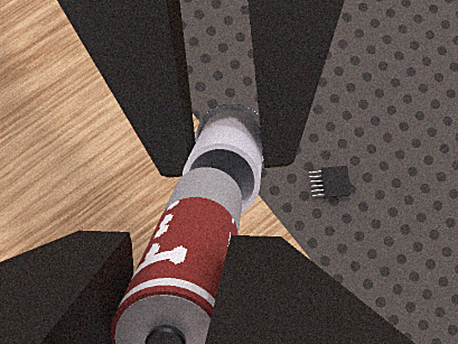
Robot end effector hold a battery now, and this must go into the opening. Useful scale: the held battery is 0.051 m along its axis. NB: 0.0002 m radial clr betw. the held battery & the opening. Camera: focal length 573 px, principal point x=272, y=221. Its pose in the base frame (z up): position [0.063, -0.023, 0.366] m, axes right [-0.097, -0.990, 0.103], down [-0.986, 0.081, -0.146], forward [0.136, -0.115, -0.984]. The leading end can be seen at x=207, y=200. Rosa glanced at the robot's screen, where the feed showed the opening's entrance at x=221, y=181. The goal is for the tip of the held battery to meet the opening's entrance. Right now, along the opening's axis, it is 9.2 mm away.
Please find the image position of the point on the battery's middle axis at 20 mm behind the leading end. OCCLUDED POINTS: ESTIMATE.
x=195, y=240

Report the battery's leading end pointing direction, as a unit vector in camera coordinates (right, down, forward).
[0.00, -0.39, 0.92]

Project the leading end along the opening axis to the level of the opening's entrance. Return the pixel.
x=212, y=185

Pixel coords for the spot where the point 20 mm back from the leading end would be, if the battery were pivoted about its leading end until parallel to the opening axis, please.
x=194, y=241

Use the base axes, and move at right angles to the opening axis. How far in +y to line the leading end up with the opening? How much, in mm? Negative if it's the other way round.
-2.0

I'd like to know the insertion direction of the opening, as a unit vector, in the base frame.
[0.51, -0.15, -0.85]

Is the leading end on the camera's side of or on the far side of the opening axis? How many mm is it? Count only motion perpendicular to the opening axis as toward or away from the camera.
1.4 mm to the far side

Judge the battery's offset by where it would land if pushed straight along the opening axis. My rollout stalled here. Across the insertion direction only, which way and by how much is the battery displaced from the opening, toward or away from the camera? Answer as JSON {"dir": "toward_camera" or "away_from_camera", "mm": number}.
{"dir": "away_from_camera", "mm": 1.4}

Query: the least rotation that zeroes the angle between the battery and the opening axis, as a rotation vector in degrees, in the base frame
[-1, 0, 0]

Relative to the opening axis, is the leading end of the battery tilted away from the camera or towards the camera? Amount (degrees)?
1° away

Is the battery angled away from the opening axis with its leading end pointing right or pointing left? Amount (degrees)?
0°

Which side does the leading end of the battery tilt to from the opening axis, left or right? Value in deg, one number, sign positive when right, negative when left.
0
